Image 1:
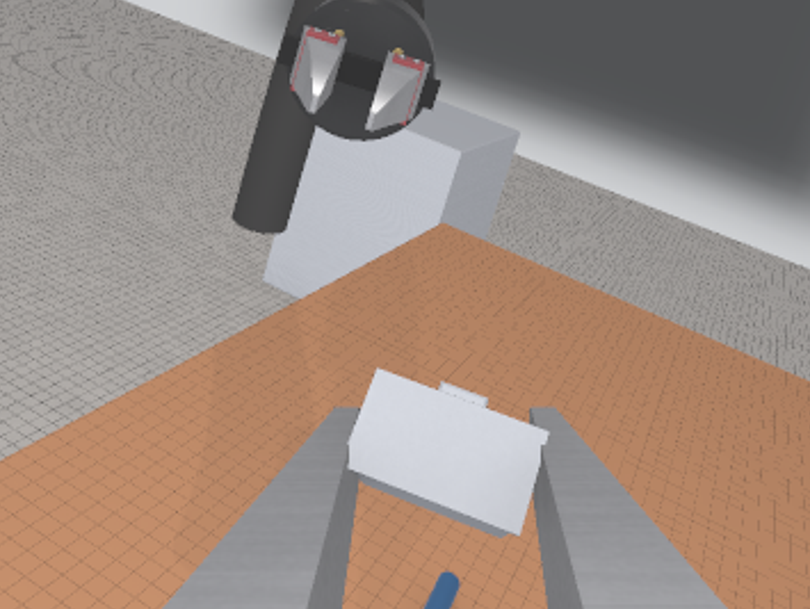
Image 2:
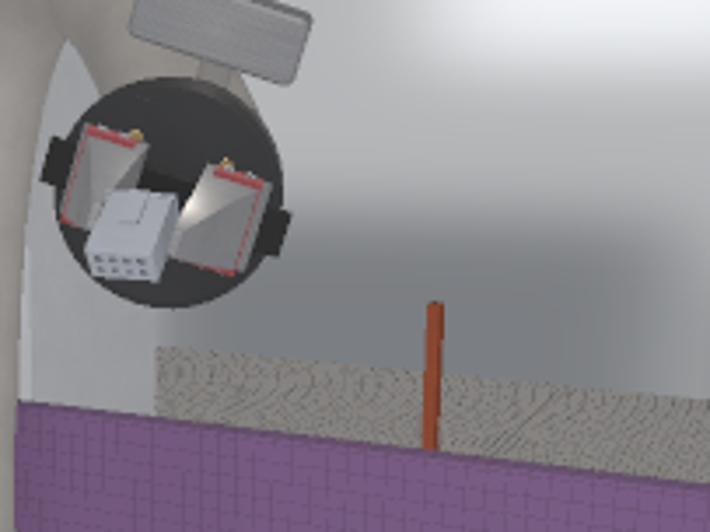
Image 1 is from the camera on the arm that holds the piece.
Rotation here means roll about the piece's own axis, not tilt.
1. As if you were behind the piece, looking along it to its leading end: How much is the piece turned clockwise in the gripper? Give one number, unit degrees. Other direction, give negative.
20
